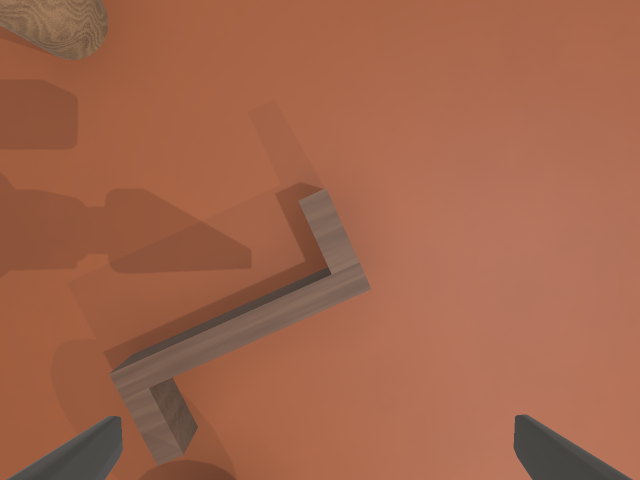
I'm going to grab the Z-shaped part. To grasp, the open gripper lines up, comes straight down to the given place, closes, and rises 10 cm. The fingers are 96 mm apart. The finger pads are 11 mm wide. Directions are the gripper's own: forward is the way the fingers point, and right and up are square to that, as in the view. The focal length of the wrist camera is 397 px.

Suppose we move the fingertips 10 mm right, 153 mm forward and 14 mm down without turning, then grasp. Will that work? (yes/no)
no

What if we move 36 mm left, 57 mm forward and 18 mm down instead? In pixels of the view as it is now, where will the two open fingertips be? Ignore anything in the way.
(104, 391) and (349, 390)

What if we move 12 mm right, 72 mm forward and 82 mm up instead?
(229, 137) and (467, 137)
